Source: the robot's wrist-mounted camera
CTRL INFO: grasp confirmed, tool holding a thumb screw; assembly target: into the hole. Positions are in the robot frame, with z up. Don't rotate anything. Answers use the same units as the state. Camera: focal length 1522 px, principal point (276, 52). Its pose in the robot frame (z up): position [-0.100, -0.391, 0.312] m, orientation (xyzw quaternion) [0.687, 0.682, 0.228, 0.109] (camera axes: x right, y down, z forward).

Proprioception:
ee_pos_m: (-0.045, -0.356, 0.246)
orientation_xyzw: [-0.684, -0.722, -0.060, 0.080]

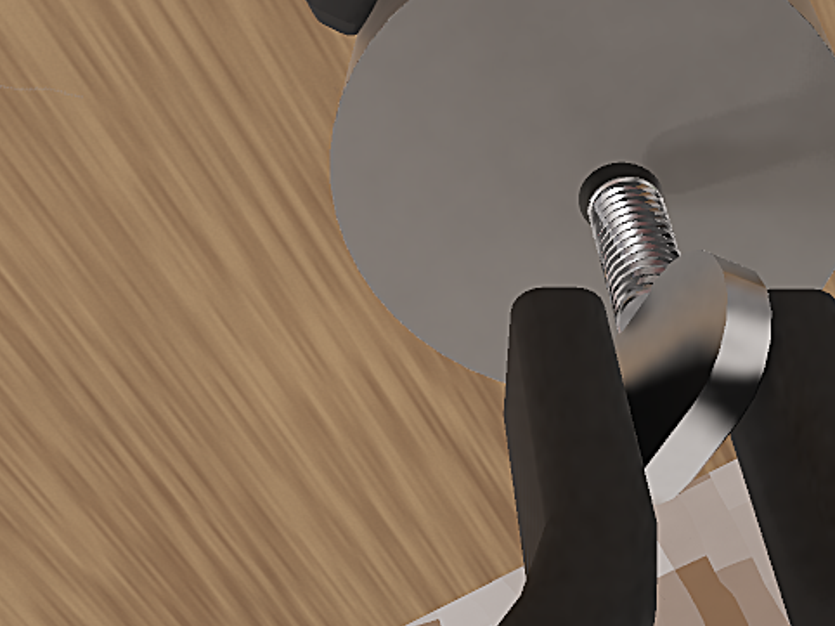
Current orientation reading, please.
[-0.684, -0.722, -0.060, 0.080]
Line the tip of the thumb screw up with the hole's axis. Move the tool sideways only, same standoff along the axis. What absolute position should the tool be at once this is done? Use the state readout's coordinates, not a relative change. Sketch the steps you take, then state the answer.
Now at (-0.045, -0.356, 0.246)
Move by (0.001, 0.000, 0.000)
x: -0.045 + 0.001 = -0.044
y: -0.356 + 0.000 = -0.356
z: 0.246 + 0.000 = 0.246
Answer: (-0.044, -0.356, 0.246)
